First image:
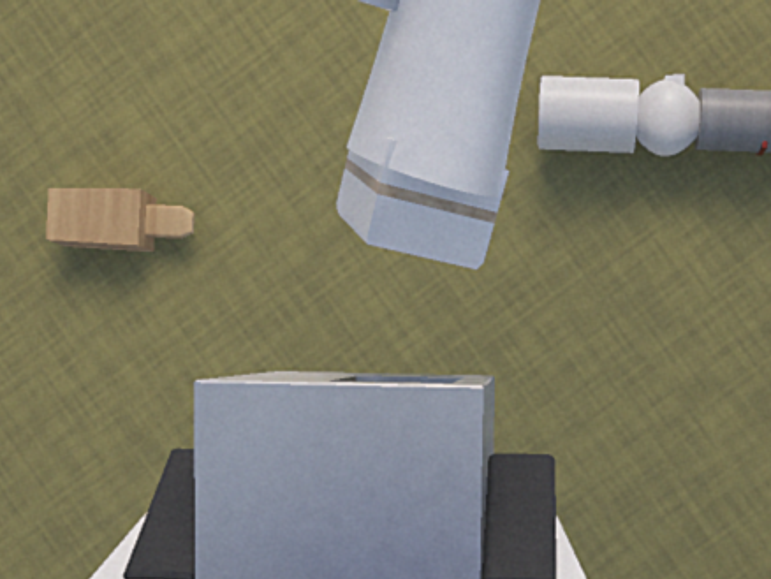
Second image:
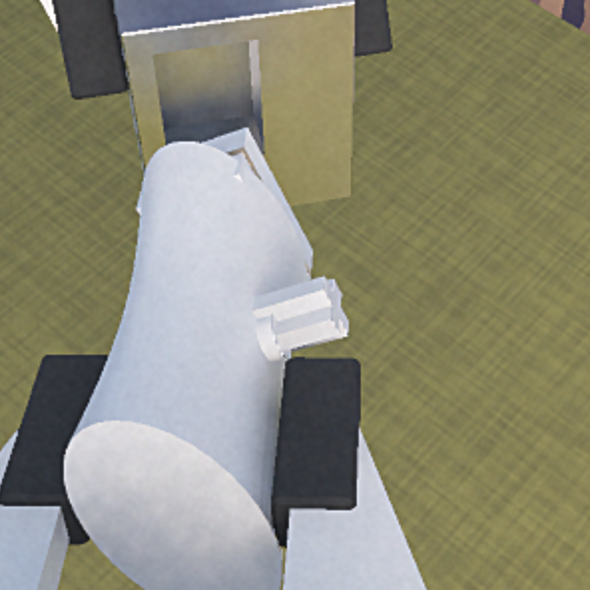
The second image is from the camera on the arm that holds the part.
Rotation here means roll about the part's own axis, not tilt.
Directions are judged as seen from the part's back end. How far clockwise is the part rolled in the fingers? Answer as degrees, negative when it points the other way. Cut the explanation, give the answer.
-21.7

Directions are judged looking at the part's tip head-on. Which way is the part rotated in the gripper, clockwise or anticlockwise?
clockwise

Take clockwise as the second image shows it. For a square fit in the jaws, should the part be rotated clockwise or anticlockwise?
clockwise

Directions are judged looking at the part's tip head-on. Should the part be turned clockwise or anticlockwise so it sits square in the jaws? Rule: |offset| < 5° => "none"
anticlockwise
